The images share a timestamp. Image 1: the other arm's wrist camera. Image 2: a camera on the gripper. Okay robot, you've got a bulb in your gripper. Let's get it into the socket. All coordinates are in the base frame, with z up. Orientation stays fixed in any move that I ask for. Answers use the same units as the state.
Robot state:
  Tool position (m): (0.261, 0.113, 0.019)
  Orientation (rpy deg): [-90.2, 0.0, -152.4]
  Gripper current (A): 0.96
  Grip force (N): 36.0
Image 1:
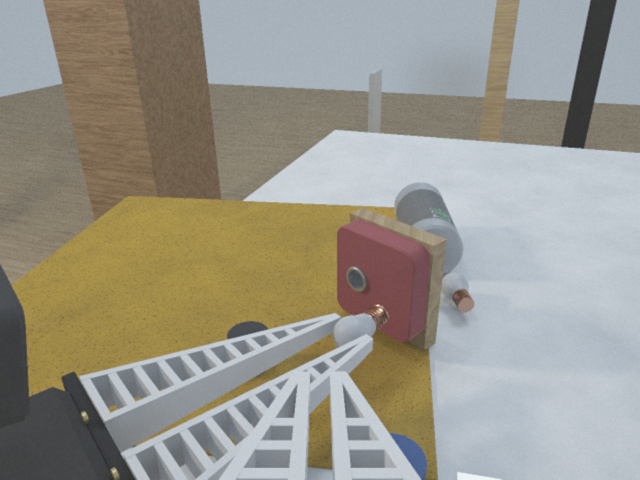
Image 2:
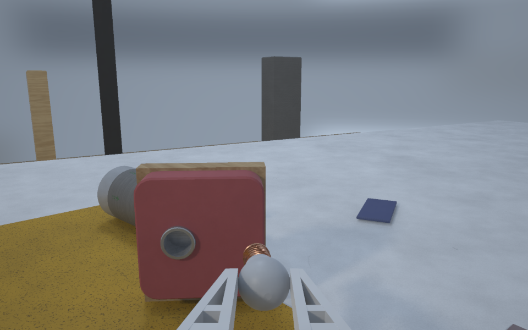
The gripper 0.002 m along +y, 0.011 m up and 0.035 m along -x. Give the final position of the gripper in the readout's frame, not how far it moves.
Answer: (0.226, 0.115, 0.030)
